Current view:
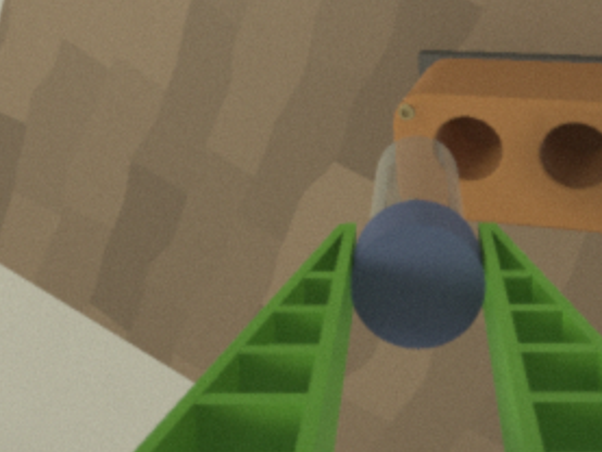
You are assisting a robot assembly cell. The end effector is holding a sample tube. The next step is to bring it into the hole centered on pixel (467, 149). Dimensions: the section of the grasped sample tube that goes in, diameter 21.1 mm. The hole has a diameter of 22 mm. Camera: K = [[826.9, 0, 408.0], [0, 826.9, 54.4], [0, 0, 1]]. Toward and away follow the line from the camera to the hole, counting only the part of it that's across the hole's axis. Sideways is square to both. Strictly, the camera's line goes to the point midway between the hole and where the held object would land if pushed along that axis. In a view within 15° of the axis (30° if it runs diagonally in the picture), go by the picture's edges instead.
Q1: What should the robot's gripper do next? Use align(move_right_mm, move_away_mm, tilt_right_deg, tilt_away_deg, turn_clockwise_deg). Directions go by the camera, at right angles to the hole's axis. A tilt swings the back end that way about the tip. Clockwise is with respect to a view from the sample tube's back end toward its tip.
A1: align(9.4, 9.9, -11, 13, 0)
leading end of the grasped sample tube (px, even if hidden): (417, 173)
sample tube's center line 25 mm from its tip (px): (417, 210)
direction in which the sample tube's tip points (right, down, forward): [0.01, -0.20, 0.98]
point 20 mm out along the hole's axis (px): (453, 178)
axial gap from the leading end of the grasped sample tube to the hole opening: 44.5 mm
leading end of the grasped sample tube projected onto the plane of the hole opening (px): (455, 110)
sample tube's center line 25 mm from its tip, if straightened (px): (388, 220)
